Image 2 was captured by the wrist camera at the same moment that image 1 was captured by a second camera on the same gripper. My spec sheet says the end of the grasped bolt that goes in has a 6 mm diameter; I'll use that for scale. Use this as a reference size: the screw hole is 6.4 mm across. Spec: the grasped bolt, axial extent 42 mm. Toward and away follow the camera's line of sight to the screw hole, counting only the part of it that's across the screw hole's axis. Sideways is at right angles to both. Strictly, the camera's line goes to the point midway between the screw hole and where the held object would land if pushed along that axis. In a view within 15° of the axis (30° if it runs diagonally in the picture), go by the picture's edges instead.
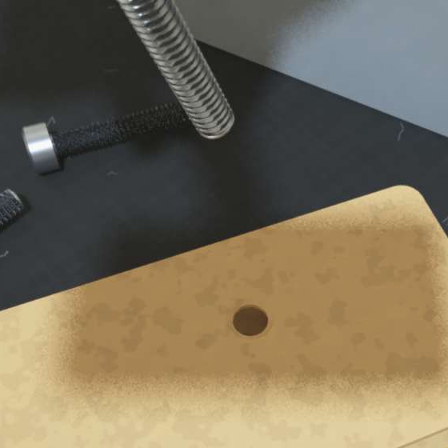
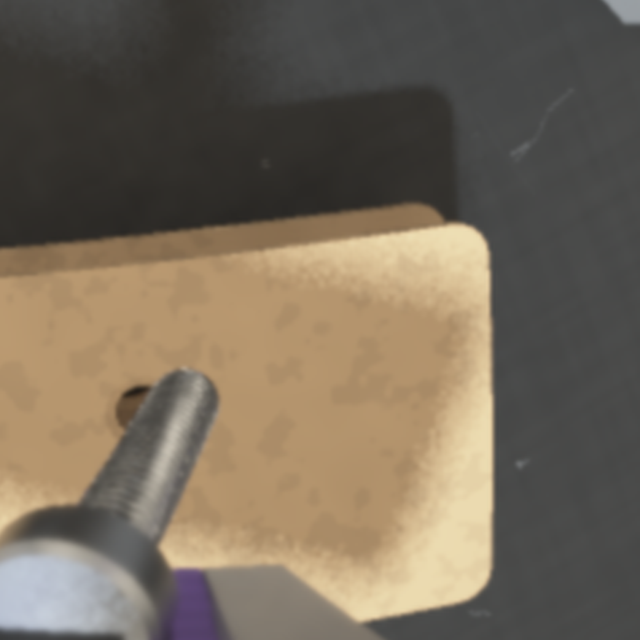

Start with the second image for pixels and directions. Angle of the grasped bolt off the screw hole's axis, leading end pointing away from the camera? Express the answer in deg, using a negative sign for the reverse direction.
7

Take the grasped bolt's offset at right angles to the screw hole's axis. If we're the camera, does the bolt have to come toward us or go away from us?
away from us

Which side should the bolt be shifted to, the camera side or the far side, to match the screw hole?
The far side, 13 mm.

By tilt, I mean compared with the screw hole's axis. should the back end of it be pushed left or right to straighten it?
right
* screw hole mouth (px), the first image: (250,317)
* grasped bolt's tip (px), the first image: (216,123)
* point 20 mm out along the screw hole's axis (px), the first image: (248,257)
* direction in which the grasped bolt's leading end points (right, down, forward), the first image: [0.25, 0.42, 0.88]
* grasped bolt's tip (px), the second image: (186,400)
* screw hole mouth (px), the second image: (144,413)
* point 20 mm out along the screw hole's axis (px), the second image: (167,479)
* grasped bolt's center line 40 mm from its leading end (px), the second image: (61,625)
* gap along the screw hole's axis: 36 mm
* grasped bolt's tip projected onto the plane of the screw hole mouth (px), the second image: (138,297)
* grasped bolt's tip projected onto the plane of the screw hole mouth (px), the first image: (226,257)

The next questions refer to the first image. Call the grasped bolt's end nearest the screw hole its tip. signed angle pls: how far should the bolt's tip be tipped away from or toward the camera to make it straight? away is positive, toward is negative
-4°

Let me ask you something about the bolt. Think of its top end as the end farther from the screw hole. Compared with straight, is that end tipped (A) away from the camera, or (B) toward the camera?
B
